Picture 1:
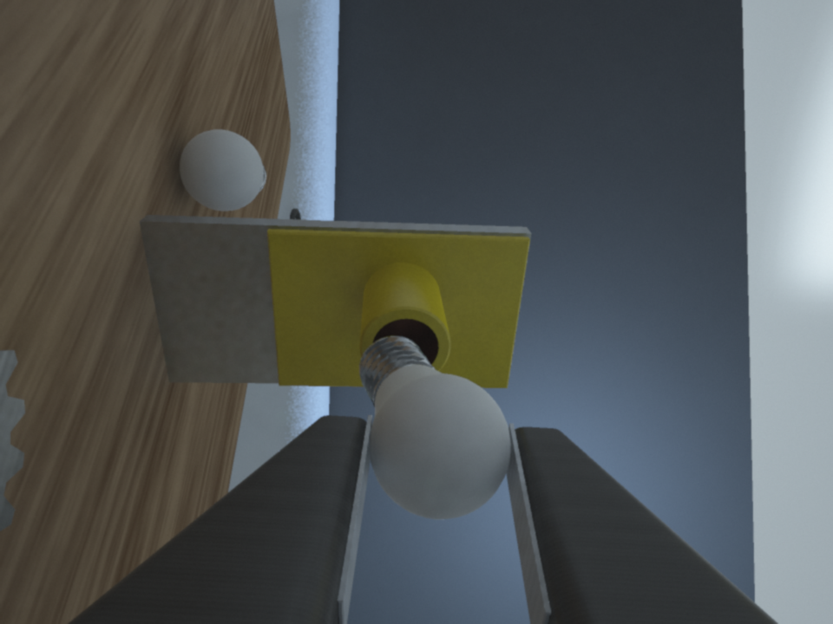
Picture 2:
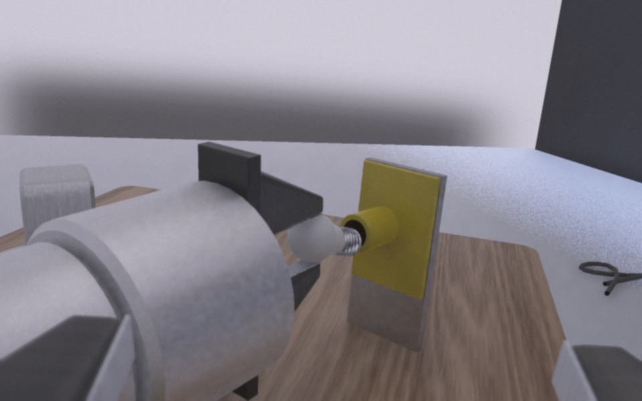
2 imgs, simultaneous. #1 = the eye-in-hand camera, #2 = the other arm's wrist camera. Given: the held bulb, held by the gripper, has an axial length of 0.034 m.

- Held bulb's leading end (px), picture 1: (390, 364)
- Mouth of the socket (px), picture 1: (405, 348)
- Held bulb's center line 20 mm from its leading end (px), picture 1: (428, 425)
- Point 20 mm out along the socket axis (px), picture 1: (410, 415)
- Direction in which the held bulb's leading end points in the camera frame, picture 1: [-0.32, -0.37, 0.87]
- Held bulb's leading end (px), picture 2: (350, 242)
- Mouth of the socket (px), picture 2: (354, 233)
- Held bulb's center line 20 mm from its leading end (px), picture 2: (320, 238)
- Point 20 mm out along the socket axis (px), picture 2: (324, 243)
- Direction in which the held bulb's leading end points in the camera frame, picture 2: [0.65, 0.14, 0.75]
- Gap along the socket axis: 3.7 mm
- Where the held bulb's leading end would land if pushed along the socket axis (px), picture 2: (355, 240)
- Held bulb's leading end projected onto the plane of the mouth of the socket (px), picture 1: (389, 353)

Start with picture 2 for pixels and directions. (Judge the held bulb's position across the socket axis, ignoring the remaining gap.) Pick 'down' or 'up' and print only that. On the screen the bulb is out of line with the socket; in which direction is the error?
down

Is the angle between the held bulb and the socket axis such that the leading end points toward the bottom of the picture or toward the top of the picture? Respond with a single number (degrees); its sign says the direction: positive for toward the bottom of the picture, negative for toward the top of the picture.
16

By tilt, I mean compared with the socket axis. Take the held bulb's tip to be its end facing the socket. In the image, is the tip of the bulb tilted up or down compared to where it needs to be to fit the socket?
down

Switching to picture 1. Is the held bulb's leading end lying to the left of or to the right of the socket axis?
Left

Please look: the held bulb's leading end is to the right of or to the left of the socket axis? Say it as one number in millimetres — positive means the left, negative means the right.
3.0

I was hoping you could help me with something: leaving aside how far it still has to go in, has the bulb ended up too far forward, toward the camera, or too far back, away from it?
back

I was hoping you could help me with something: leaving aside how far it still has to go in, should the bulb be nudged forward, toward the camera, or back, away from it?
forward
